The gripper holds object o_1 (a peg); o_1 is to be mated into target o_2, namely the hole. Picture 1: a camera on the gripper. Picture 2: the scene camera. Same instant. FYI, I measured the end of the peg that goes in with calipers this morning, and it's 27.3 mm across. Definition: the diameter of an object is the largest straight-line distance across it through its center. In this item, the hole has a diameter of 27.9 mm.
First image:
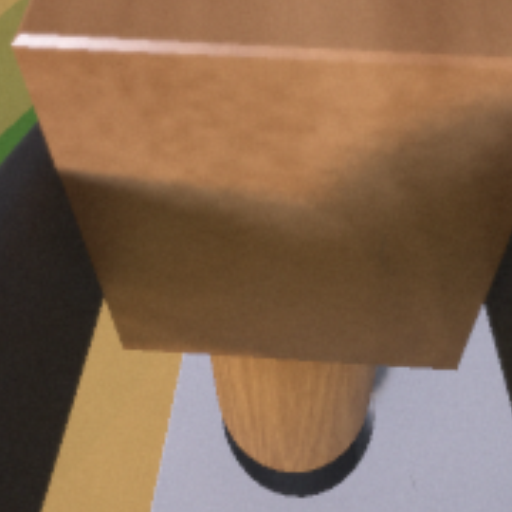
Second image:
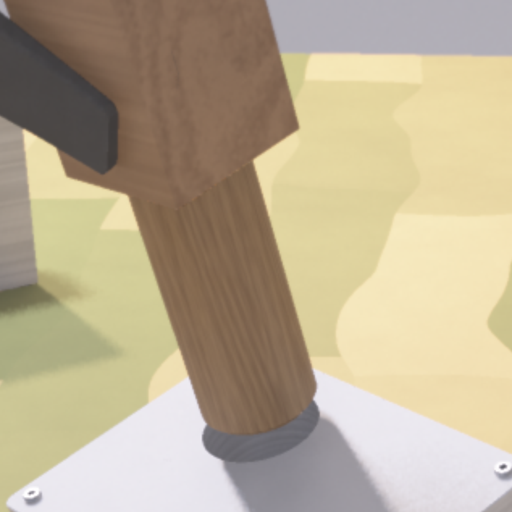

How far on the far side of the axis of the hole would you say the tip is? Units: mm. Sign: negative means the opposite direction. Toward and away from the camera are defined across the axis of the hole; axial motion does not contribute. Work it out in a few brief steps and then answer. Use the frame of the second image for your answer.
The second image: tip at (261, 404), hole at (260, 425)
The first image: tip at (294, 379), hole at (298, 399)
Let g be the gap along the axis, d the offset away from the second image's camera, and s the offset to the right in the second image
s ≈ 1.5 mm
In the second image it looks 4.5 mm out along the axis: 0.83 g + 0.55 d = 4.5
In the first image it looks 2.8 mm out along the axis: 0.27 g - 0.78 d + 0.56 s = 2.8
Solving: g = 5.8 mm, d = -0.5 mm
=> -0.5
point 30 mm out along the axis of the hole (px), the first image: (300, 336)
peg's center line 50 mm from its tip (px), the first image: (295, 253)
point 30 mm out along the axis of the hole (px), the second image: (226, 317)
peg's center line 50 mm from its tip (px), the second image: (202, 215)
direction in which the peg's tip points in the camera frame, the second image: [0.19, 0.79, 0.58]
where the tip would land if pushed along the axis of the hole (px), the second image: (267, 424)
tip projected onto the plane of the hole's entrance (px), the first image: (293, 390)

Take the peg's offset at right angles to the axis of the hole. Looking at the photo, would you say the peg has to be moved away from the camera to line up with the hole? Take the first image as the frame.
No

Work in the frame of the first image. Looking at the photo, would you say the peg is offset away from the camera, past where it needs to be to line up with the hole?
Yes
